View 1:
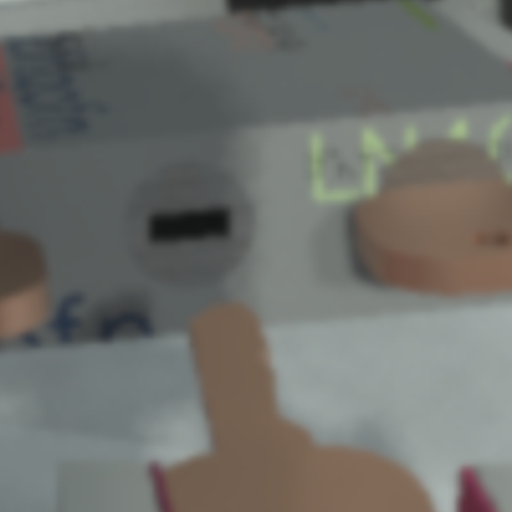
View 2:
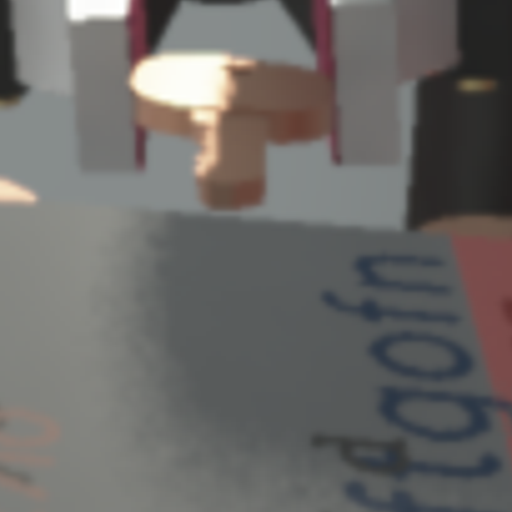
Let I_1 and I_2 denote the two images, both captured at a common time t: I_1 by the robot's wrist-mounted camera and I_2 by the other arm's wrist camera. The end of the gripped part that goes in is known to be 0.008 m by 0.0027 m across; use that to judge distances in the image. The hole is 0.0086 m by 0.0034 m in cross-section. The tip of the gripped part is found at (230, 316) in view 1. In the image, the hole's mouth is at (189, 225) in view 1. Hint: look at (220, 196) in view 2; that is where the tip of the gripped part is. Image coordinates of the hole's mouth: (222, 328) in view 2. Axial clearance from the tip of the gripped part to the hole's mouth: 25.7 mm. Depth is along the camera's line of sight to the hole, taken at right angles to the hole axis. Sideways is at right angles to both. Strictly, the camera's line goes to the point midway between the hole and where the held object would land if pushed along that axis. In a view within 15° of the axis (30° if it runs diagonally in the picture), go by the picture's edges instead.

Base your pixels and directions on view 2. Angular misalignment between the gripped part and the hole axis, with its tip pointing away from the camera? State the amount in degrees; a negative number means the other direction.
-7
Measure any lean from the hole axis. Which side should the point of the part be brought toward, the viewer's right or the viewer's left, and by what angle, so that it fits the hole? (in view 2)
The viewer's right, 2°
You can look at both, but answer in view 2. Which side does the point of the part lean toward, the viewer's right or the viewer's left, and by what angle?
The viewer's left, 2°
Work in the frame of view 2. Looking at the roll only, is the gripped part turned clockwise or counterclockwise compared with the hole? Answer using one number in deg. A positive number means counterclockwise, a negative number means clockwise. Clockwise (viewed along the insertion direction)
-1
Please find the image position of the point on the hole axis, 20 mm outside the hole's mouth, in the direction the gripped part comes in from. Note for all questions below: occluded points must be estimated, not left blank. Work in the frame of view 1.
(220, 293)
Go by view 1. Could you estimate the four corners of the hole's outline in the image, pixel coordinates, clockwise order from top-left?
(147, 214), (229, 206), (231, 236), (149, 244)
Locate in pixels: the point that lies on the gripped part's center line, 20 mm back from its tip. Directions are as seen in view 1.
(260, 433)
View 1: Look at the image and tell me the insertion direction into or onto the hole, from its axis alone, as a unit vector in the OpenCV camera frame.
[0.00, -0.21, 0.98]
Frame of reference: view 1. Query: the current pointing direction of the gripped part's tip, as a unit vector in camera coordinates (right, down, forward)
[0.04, -0.32, 0.95]
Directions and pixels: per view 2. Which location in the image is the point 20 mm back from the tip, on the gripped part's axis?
(227, 137)
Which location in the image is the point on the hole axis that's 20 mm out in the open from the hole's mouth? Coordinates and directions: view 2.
(220, 222)
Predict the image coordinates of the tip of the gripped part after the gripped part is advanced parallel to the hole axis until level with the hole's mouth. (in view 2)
(222, 328)
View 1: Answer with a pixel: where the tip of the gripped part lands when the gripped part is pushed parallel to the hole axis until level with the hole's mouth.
(189, 225)
